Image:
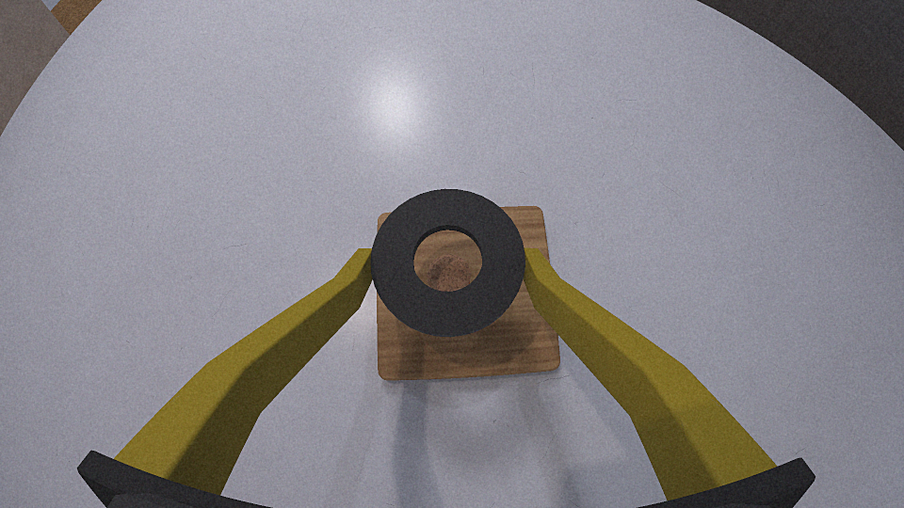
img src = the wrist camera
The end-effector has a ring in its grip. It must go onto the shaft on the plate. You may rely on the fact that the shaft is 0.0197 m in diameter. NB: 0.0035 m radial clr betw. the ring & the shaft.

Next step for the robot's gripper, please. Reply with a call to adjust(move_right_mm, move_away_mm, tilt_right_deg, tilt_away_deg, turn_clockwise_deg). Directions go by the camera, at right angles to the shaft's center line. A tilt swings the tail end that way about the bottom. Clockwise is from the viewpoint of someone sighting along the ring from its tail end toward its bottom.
adjust(0.0, 1.1, 1, -2, 0)
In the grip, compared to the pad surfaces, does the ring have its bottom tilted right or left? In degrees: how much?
1 deg right
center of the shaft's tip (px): (448, 273)
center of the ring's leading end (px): (447, 261)
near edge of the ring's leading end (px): (452, 336)
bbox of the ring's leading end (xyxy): [373, 195, 523, 336]
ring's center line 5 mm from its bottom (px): (447, 257)
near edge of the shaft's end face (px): (449, 291)
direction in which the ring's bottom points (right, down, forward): [0.02, 0.33, 0.94]
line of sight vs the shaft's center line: 16 deg
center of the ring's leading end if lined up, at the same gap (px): (447, 258)
